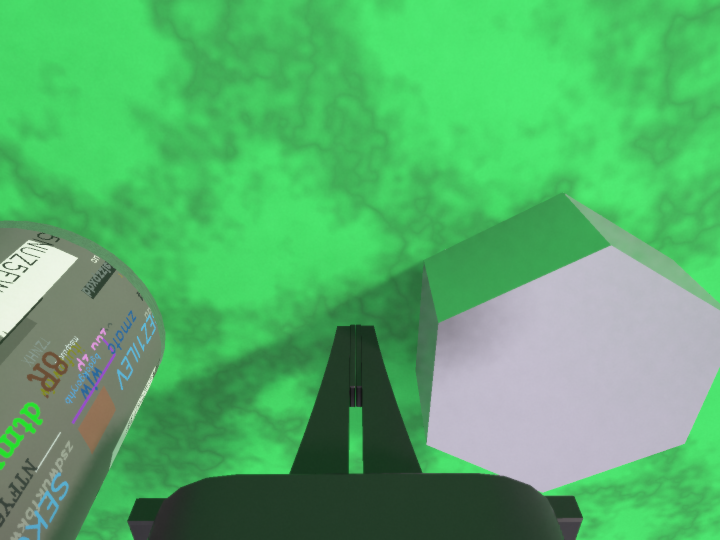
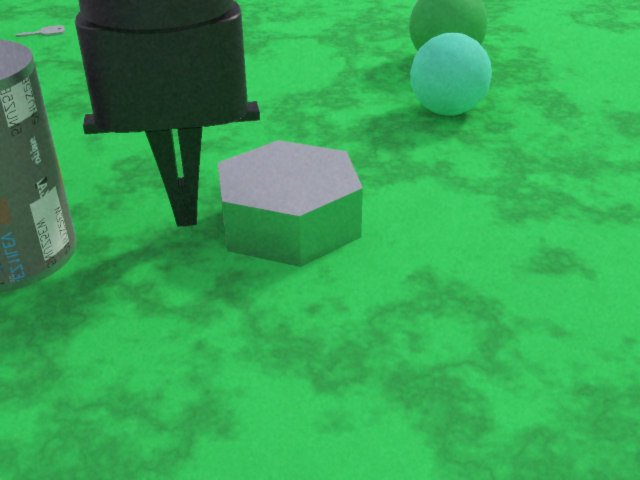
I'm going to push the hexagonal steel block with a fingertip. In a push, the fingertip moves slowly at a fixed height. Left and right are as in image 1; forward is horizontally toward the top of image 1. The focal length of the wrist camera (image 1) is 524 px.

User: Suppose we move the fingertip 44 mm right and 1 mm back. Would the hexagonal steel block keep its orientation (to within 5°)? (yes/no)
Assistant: yes
